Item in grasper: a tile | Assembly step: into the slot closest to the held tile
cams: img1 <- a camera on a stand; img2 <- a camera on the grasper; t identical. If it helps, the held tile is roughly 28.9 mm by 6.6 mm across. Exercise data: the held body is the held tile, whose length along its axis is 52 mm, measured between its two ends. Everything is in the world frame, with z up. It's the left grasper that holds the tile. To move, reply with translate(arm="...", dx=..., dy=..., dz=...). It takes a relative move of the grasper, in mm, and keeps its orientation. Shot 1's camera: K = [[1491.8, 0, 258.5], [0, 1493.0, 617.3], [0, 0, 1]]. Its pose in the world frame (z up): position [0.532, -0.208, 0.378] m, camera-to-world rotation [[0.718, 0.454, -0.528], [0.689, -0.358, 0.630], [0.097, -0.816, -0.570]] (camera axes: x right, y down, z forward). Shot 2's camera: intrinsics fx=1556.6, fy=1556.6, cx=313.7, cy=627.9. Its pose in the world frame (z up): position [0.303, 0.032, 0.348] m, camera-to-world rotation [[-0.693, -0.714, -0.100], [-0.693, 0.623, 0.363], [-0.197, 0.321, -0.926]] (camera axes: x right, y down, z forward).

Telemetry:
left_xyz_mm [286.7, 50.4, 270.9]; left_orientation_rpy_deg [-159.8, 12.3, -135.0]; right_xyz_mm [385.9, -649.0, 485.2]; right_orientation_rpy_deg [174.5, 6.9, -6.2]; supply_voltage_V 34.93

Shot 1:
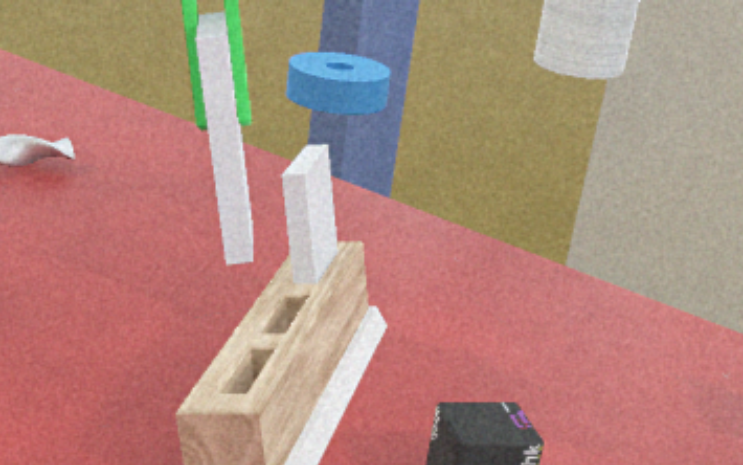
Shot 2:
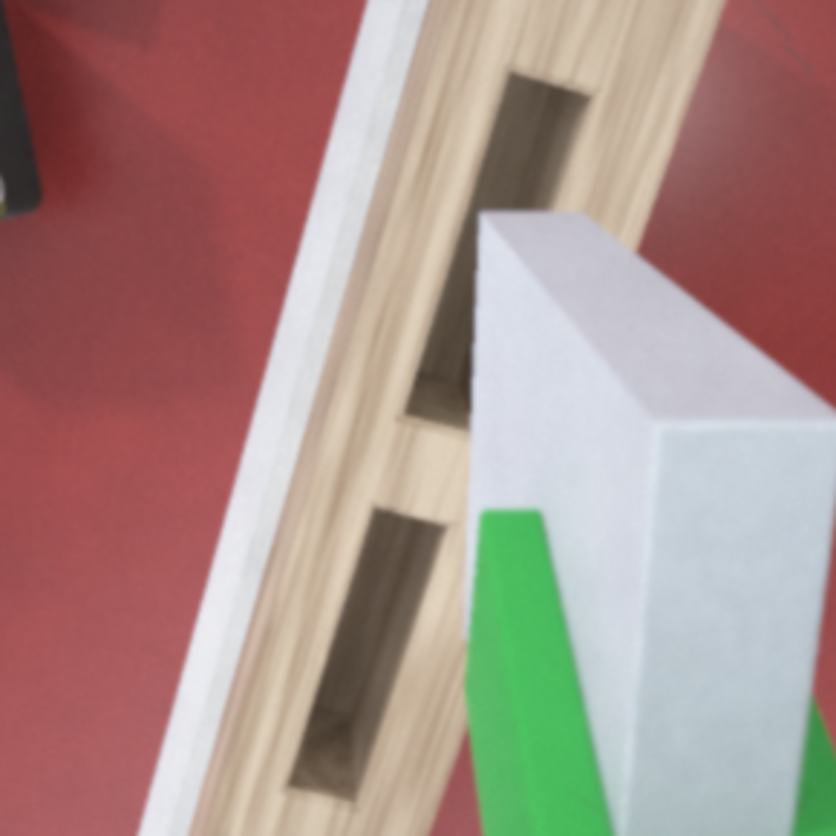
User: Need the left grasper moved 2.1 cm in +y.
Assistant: translate(arm="left", dx=0.0, dy=21.0, dz=0.0)
